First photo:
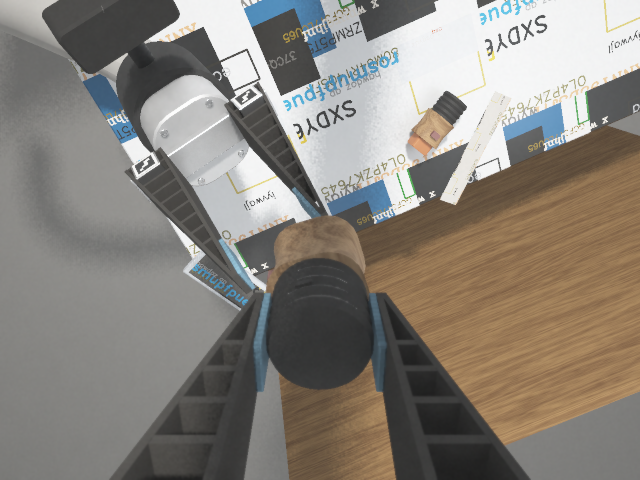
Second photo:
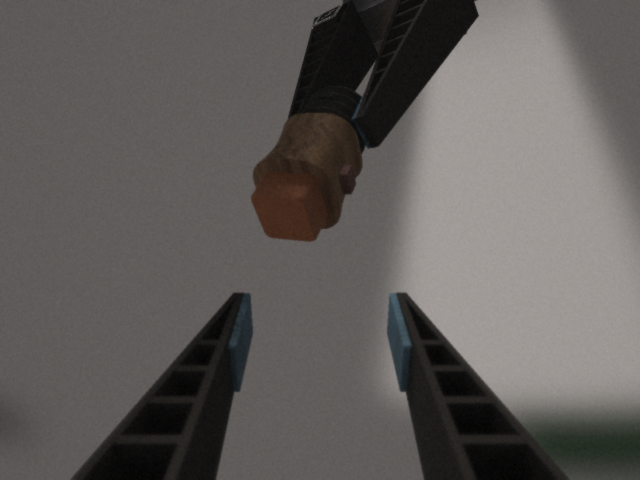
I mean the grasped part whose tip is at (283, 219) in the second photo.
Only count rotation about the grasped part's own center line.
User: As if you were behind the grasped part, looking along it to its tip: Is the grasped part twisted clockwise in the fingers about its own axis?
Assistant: No

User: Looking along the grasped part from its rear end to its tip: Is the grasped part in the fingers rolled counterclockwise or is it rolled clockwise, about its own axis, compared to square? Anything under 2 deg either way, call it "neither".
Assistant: Counterclockwise

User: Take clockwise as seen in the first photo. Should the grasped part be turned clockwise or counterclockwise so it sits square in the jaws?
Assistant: Clockwise

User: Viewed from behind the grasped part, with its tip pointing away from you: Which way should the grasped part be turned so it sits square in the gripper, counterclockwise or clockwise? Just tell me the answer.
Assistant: Clockwise

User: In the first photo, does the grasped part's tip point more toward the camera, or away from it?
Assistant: Away
